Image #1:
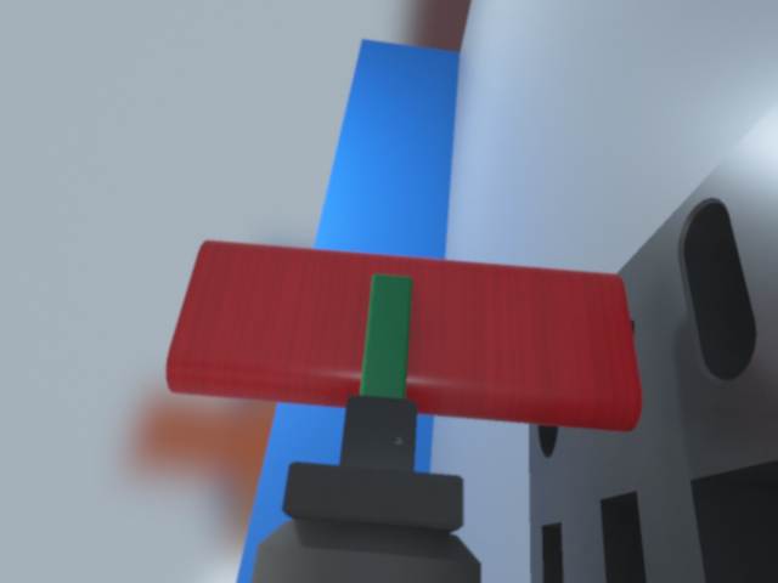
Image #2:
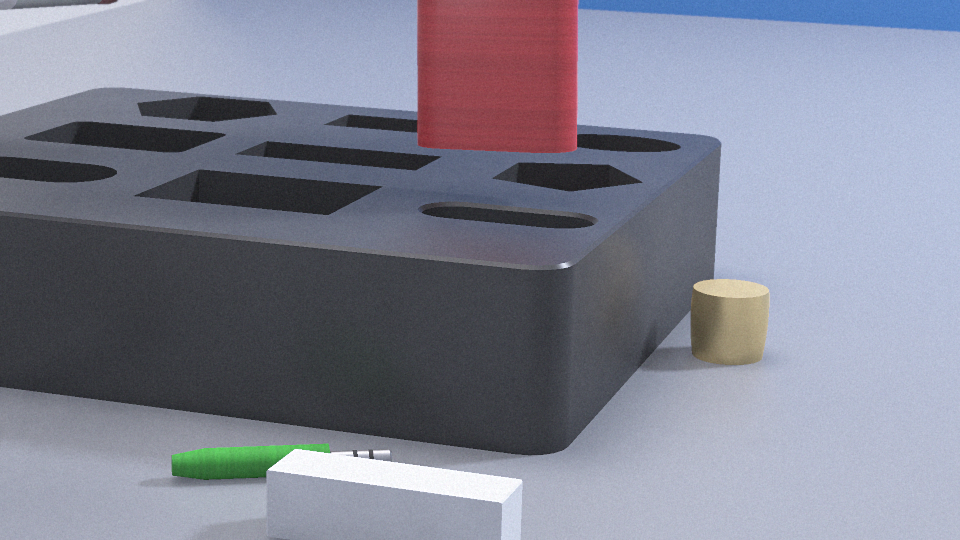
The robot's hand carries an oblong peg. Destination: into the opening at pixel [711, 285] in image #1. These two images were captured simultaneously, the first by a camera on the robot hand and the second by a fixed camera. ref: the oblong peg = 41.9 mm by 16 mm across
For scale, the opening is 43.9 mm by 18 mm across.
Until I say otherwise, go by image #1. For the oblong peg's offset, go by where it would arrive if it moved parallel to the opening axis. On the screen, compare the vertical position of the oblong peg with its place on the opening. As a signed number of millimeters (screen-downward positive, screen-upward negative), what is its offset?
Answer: +18 mm

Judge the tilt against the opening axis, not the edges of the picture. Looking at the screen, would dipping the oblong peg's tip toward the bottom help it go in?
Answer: Yes

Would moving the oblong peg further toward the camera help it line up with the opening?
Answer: Yes

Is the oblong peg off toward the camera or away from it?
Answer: away
